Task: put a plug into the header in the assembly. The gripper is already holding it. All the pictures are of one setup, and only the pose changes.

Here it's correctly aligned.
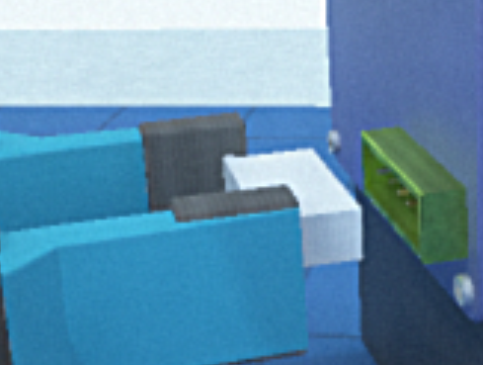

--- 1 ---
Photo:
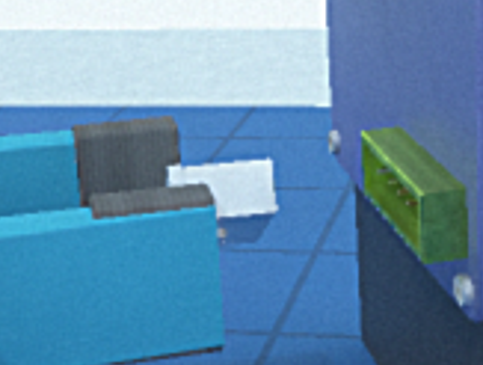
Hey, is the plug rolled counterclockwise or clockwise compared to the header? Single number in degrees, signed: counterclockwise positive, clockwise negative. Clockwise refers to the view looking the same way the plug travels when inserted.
29
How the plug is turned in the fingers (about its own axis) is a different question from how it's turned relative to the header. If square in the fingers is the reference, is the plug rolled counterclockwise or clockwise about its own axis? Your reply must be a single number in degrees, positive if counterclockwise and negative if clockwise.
29
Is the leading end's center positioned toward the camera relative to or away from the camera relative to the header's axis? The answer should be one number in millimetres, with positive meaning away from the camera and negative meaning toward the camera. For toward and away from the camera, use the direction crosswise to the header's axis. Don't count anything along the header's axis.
4
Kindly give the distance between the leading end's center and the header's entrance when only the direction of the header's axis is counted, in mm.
21 mm

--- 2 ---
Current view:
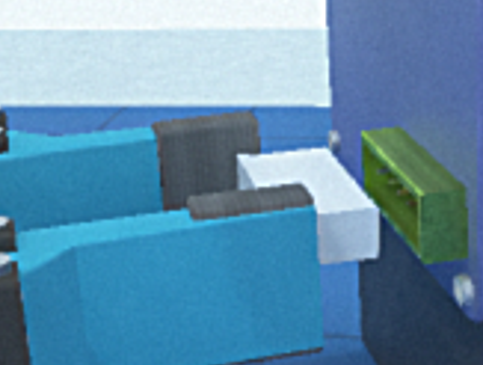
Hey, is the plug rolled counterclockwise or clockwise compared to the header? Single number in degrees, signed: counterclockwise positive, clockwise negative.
0
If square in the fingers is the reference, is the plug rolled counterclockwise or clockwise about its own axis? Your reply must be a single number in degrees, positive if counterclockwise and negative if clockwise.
0
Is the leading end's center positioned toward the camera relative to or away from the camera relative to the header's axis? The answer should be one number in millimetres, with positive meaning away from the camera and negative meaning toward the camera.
0
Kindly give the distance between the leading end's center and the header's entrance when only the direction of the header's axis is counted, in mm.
7 mm

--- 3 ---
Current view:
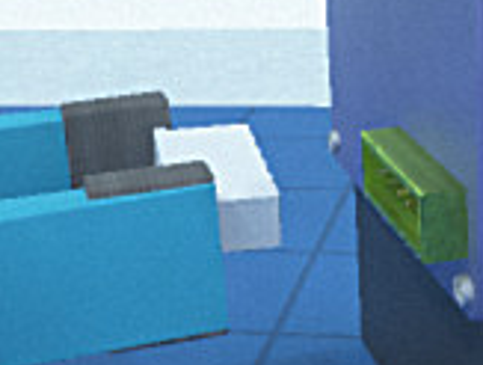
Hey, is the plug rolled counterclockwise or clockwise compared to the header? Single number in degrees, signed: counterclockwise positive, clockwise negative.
-4
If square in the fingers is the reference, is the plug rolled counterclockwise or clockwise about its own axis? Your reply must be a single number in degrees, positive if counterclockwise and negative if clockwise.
-4
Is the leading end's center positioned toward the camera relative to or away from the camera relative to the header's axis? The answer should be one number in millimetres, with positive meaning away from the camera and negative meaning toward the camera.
-4
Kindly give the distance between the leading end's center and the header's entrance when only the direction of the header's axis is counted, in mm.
22 mm

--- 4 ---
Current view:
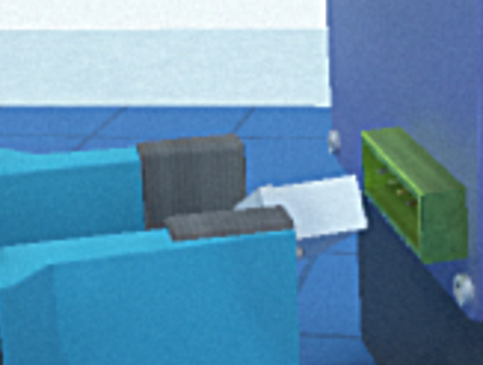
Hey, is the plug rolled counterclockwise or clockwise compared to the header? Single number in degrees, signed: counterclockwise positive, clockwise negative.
29
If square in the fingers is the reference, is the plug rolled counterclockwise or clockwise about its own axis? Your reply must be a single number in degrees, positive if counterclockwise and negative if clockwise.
29
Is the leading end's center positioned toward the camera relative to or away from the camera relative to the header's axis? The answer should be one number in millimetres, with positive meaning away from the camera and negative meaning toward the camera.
1
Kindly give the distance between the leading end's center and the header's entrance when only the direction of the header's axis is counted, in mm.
11 mm

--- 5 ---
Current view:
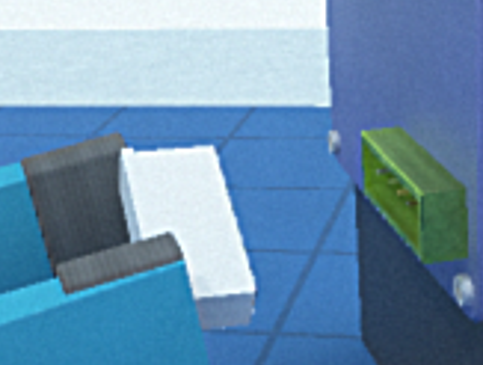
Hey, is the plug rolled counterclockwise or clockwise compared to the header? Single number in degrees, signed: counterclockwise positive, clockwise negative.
-29
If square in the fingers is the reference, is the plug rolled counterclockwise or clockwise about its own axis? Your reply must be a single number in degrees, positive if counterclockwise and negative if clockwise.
-22
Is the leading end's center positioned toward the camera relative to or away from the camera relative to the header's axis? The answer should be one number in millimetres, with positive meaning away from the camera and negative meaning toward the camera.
4
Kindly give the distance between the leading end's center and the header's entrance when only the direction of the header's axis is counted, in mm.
27 mm

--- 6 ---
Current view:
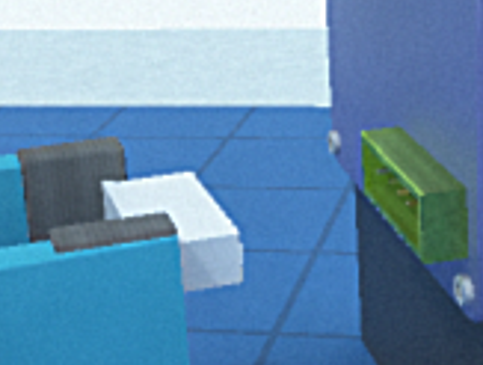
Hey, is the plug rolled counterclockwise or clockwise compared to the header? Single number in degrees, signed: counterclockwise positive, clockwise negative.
0
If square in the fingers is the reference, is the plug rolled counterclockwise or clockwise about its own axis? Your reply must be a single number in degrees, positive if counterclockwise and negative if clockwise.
0
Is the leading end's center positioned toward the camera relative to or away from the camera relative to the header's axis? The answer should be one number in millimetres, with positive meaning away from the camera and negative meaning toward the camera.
7
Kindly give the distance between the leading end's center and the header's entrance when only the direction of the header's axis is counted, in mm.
29 mm

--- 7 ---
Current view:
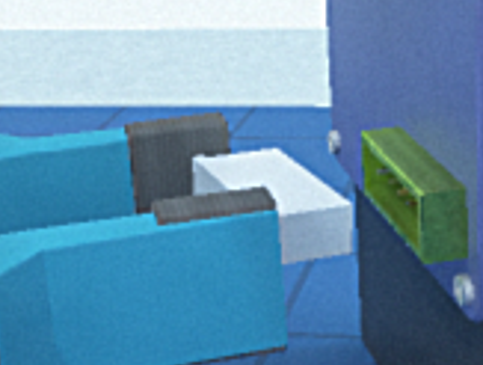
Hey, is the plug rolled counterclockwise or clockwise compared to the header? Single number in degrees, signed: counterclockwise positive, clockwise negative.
-1
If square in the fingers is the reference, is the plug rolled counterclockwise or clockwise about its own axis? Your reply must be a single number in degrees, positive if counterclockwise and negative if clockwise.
0
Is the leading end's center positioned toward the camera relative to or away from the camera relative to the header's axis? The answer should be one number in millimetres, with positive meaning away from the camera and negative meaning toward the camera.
9
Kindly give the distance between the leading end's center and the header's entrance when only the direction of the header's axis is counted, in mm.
11 mm
